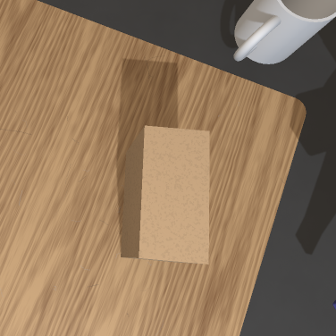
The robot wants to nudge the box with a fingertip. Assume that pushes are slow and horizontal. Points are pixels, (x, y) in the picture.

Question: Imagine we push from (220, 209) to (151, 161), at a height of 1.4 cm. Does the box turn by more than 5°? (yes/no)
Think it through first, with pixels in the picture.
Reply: In the picture, it goes mostly left.
The center of mass is at (161, 199). Projected to the push's height, it's at (153, 203).
The push's line passes above the center of mass.
Pushing left, above the center of mass, turns it counterclockwise.
Answer: yes
